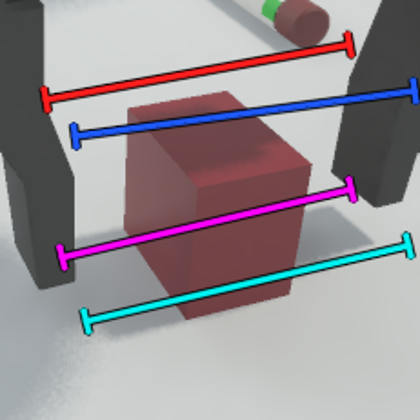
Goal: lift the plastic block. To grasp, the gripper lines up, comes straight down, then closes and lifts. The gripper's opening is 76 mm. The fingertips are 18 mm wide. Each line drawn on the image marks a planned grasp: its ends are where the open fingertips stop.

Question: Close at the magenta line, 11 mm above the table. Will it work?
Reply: Yes
